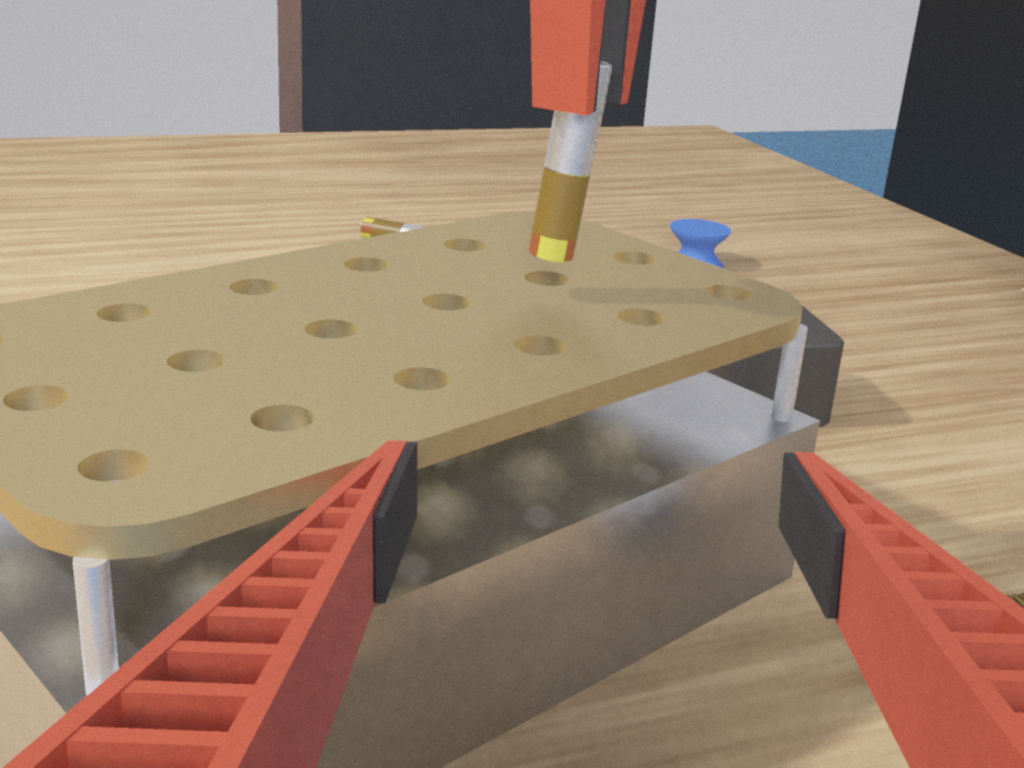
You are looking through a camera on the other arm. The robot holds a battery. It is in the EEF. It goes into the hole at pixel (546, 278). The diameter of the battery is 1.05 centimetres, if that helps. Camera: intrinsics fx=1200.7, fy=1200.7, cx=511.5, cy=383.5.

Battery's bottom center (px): [550, 255]
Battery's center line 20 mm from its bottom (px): [567, 170]
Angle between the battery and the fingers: 7 deg
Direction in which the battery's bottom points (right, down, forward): [-0.18, 0.91, 0.36]
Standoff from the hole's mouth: 9.3 mm
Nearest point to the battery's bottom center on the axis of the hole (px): [549, 241]
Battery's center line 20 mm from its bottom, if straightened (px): [557, 169]
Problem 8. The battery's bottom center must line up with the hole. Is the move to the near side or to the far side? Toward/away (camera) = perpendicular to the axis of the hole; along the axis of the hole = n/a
Far side
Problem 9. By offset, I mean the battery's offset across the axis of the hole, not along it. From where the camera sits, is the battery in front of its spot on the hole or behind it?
in front
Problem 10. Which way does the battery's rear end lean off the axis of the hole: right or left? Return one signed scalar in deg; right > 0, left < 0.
7
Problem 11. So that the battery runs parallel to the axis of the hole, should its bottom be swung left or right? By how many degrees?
7 deg right
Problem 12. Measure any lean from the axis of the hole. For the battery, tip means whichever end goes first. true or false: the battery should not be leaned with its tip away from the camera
false
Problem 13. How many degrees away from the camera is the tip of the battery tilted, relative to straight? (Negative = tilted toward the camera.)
-2°
